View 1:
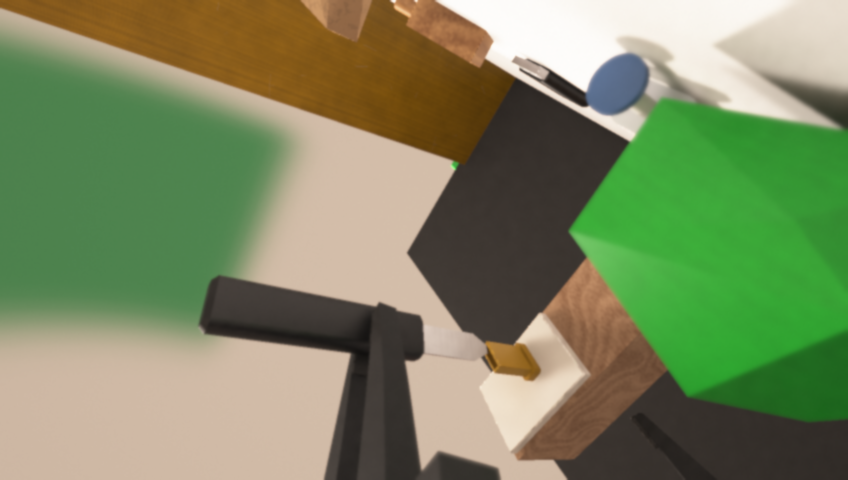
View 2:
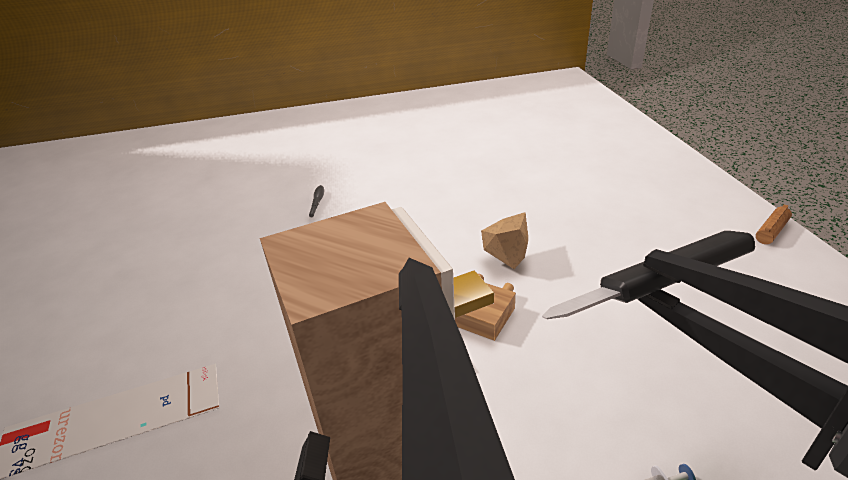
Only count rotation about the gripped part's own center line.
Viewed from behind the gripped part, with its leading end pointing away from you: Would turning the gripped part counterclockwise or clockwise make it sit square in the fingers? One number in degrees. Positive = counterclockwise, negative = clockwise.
26
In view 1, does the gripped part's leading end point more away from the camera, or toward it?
Away
